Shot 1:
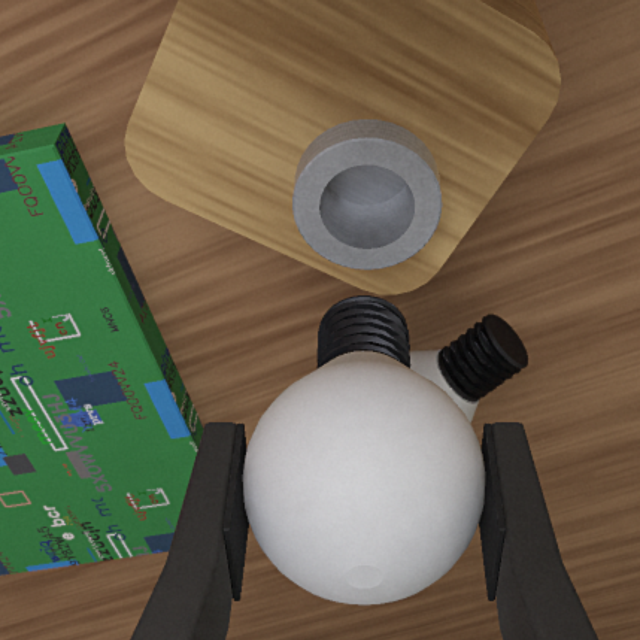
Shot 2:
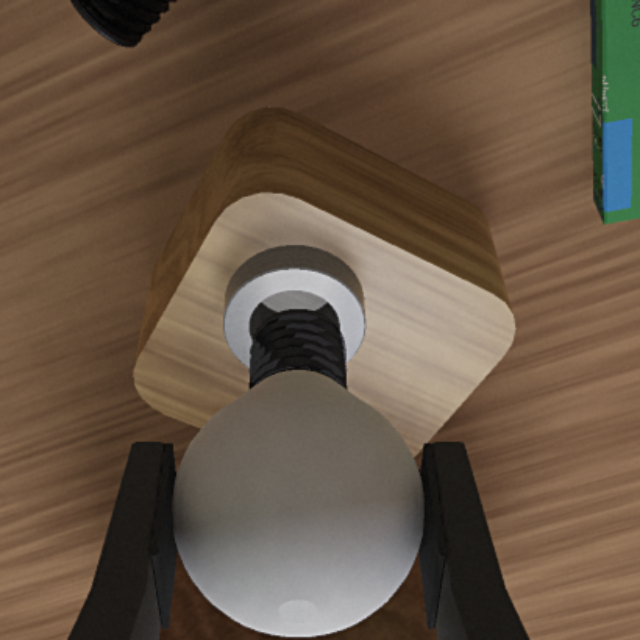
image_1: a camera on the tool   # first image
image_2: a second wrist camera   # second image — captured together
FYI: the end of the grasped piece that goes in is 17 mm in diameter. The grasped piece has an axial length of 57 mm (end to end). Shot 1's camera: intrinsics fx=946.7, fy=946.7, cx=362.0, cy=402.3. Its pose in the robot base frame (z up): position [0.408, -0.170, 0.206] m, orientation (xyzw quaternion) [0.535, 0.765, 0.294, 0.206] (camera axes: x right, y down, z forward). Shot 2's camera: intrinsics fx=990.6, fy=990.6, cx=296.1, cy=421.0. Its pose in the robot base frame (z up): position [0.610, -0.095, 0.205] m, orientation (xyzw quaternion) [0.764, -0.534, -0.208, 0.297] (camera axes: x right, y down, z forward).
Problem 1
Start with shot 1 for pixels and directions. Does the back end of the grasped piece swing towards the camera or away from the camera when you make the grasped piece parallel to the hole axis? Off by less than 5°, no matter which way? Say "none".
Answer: none
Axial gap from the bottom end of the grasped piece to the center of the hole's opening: 21.8 mm
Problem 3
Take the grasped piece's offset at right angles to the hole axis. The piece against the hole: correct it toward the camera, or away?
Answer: toward the camera
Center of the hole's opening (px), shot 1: (367, 208)
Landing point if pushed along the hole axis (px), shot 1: (363, 264)
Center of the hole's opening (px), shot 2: (294, 327)
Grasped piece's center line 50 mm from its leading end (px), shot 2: (298, 568)
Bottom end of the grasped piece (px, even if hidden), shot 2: (298, 344)
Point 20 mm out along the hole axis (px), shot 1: (367, 266)
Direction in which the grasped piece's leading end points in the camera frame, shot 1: [0.00, -0.66, 0.75]
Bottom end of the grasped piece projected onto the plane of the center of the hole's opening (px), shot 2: (298, 274)
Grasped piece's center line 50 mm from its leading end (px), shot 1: (364, 537)
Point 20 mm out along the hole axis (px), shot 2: (294, 392)
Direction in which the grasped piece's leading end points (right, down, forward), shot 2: [0.00, -0.69, 0.73]
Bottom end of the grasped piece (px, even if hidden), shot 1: (363, 330)
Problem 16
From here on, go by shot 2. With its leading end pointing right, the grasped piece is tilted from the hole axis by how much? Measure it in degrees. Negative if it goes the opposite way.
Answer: 0.1
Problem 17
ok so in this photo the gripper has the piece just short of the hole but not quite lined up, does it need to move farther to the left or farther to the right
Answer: farther to the left
